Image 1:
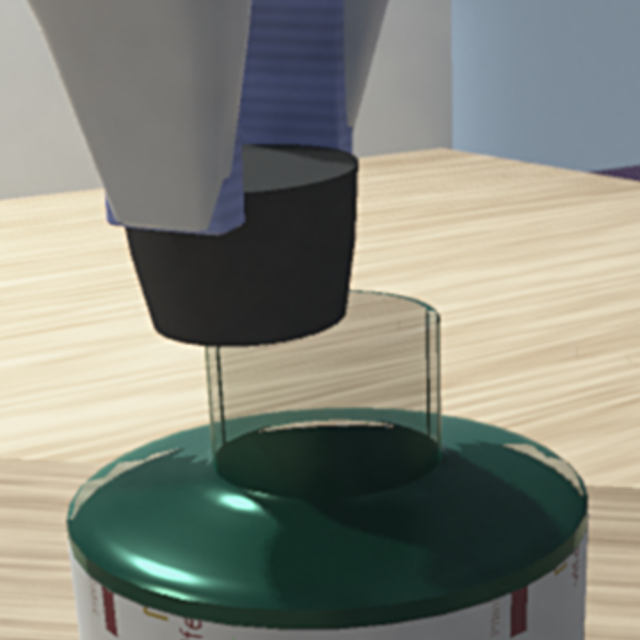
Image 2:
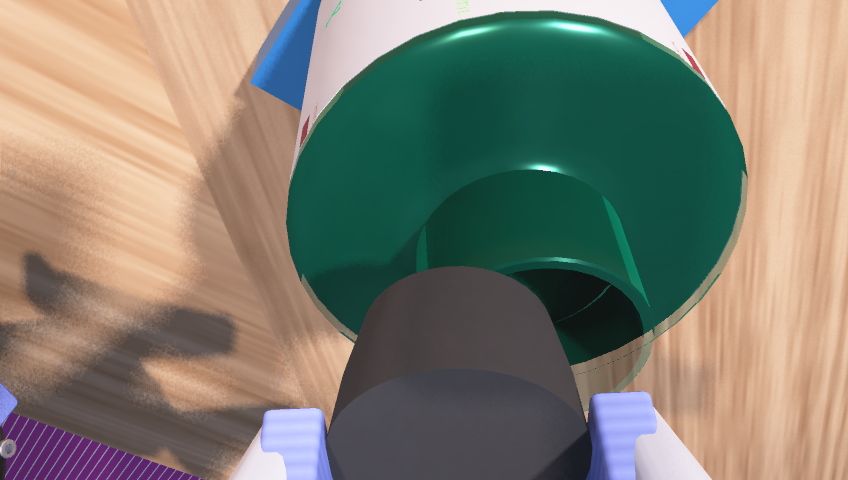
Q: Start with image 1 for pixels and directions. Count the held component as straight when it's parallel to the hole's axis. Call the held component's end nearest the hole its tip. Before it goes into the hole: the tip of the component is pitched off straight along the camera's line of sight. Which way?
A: Away from the lens
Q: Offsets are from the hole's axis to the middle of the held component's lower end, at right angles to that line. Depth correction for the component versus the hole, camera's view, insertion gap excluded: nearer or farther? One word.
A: farther
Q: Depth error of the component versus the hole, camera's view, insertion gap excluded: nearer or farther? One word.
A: nearer
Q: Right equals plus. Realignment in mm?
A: 11 mm
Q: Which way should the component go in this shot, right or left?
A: It should go right.
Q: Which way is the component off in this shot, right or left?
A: It's off to the left.
